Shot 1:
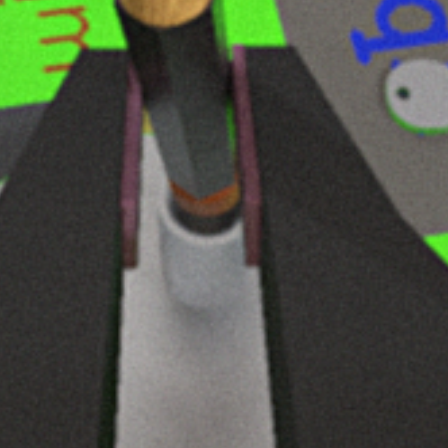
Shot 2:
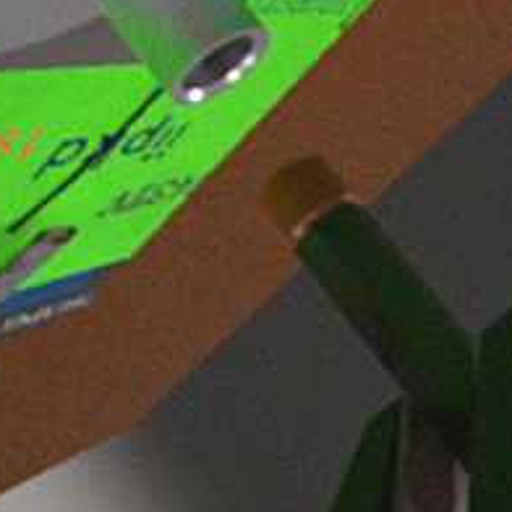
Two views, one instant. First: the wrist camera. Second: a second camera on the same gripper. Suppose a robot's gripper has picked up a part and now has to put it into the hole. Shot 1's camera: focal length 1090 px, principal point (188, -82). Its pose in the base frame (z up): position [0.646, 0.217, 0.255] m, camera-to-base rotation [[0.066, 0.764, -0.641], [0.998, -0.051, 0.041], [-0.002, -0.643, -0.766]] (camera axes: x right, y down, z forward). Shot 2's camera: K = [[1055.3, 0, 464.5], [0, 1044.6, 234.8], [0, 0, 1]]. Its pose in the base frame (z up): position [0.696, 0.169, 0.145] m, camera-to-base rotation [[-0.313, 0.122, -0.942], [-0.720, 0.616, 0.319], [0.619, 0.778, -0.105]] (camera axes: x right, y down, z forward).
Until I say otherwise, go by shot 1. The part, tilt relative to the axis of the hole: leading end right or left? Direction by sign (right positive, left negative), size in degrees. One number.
4
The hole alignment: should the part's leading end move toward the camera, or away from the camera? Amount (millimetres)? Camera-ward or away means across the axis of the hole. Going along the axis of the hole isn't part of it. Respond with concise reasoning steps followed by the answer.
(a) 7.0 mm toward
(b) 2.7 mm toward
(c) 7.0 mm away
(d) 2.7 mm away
Shot 1: leading end at (207, 180), hole at (207, 197)
Shot 2: leading end at (289, 179), hole at (222, 67)
Let g be the gap along the axis, d the offset away from shot 1's camera, and s the offset to the right in shot 1
s ≈ -0.1 mm
In shot 1 it looks 2.4 mm out along the axis: 0.43 g + 0.9 d = 2.4
In shot 2 it looks 16.4 mm out along the axis: 0.93 g + 0.34 d + 0.11 s = 16.4
Solving: g = 20.2 mm, d = -7.0 mm
Answer: c
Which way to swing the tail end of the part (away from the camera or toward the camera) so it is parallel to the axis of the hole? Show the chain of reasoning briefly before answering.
If it were straight, the part would be seen about 27° from end-on
It's seen about 17° from end-on
Its tail end leans 27 - 17 = 10° toward the camera, so its leading end points away from the camera
Answer: away
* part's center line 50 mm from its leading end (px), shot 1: (178, 39)
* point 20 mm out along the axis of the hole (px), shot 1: (209, 136)
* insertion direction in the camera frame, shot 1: [0.00, 0.64, 0.77]
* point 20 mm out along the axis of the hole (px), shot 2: (309, 178)
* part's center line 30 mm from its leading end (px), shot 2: (431, 355)
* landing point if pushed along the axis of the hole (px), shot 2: (197, 62)
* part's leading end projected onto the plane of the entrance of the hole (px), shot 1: (205, 238)
